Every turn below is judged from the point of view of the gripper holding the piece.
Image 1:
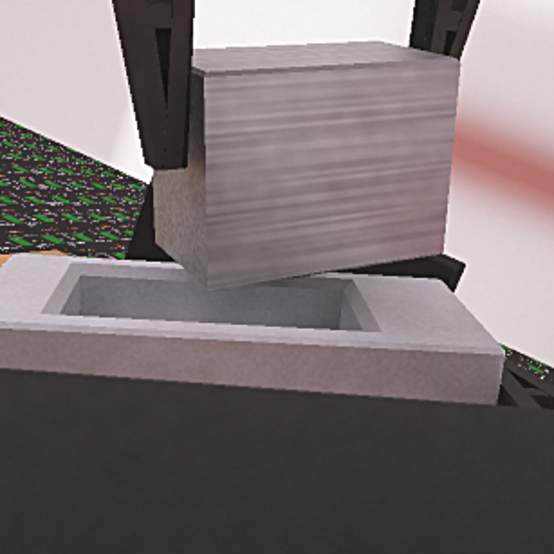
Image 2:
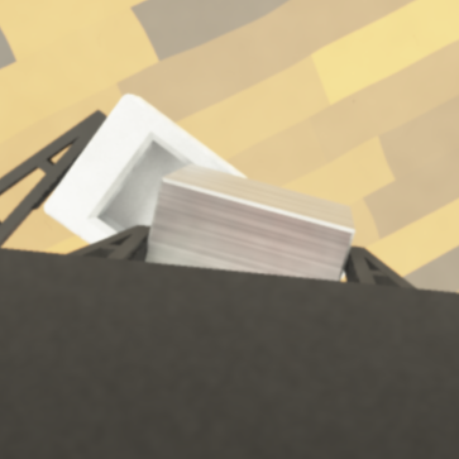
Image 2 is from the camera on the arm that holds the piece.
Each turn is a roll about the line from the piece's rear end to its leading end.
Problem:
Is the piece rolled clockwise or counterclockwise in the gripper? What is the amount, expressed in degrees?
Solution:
Clockwise, 9.2°
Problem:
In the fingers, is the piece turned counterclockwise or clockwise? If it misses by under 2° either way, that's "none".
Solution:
Clockwise
